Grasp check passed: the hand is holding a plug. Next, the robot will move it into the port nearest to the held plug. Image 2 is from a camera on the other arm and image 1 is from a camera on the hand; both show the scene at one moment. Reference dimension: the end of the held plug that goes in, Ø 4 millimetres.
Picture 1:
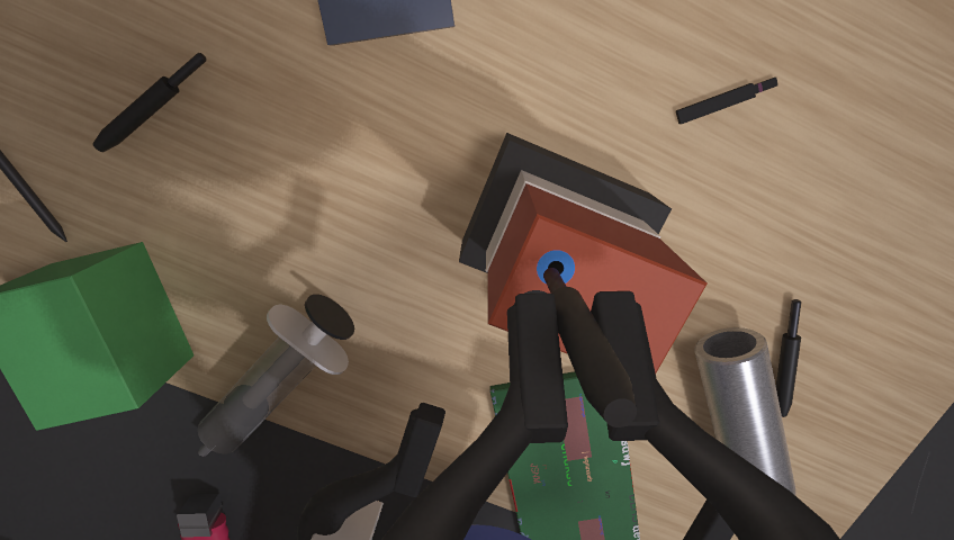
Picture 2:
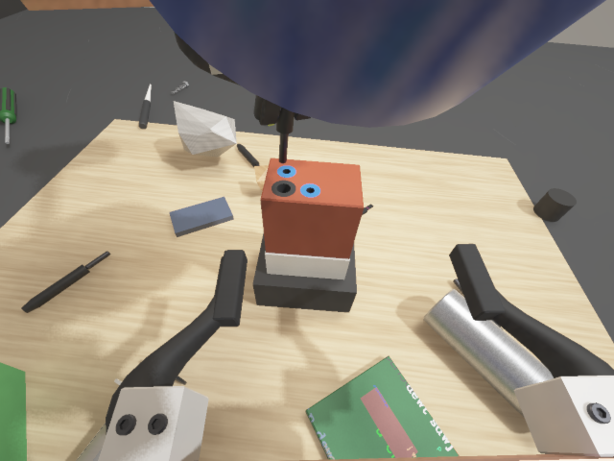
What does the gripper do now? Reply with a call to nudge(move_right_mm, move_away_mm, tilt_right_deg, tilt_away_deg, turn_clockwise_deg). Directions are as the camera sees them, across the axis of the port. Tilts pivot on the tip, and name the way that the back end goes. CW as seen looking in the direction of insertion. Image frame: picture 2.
nudge(2.0, 0.1, -4, 0, 0)
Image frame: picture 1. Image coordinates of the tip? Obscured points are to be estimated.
x=550, y=274
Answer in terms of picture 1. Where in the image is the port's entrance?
x=555, y=268
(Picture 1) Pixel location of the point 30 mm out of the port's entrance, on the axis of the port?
x=572, y=315
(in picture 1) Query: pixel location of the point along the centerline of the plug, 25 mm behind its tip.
x=571, y=316
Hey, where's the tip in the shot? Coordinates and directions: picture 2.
x=282, y=162
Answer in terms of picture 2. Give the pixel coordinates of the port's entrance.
x=286, y=171
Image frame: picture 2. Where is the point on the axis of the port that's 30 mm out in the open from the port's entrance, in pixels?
x=286, y=117
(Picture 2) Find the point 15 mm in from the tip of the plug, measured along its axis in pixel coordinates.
x=284, y=135
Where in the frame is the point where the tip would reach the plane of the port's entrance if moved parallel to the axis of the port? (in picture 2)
x=282, y=171
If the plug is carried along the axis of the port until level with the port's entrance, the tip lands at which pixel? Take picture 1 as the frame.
x=548, y=266
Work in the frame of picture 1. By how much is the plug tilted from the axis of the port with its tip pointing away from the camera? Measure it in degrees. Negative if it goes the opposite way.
-2
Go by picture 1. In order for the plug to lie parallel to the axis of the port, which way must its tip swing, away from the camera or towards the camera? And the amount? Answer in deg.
2° away
